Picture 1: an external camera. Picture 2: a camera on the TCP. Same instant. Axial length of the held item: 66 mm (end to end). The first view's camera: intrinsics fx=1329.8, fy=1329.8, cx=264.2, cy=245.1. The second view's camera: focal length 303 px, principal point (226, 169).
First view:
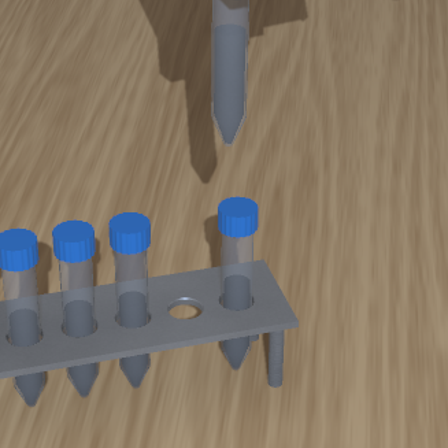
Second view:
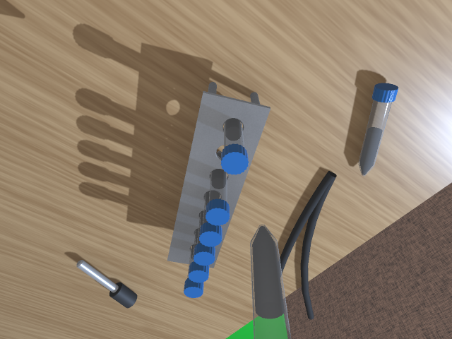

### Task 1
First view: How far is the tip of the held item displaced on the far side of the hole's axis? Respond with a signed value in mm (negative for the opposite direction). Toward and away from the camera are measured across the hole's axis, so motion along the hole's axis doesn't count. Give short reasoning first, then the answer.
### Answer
The first view: leading end at (228, 144), hole at (185, 308)
The second view: leading end at (262, 226), hole at (225, 153)
Let g be the gap along the axis, d the offset away from the first view's camera, and s the offset to the right in the first view
s ≈ 13.6 mm
In the first view it looks 48.8 mm out along the axis: 0.81 g + 0.59 d - 0.01 s = 48.8
In the second view it looks 14.9 mm across the axis (right is positive): -0.87 d + 0.49 s = 14.9
Solving: g = 67.3 mm, d = -9.5 mm
Answer: -9.5
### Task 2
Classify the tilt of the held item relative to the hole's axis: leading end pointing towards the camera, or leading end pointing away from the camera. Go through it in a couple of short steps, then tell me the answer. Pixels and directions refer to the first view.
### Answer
Leading end at (228, 144)
30 mm back along its center line: (229, 50)
If it were straight, that would be at (229, 52)
The difference has a component of 2.0 px away from the camera
At about 1.49 px/mm, that's 2.0 / 1.49 = 1.3 mm
Its rear end leans asin(1.3 / 30) = 2° that way, so its leading end points towards the camera
Answer: Towards
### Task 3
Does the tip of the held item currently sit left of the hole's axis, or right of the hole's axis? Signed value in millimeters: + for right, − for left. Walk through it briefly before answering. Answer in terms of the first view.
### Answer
Leading end at (228, 144), hole at (185, 308)
Gap along the axis ≈ 67.5 mm
Pushed straight in, it lands at (226, 325)
Its miss has a component of 41.2 px right
Scale that way ≈ 3.04 px/mm
Offset = 41.2 / 3.04 = 13.6 mm
Answer: +13.6
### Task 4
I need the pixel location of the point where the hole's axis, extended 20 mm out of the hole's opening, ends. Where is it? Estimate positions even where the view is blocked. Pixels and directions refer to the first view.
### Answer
(184, 258)
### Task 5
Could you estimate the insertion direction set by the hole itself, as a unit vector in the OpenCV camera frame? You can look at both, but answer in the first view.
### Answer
[-0.02, 0.84, 0.55]
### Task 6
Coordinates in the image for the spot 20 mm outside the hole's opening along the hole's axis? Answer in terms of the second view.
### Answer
(225, 172)
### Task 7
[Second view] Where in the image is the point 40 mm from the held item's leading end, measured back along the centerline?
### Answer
(270, 322)
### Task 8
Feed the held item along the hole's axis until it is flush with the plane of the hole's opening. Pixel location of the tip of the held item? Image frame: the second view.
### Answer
(251, 143)
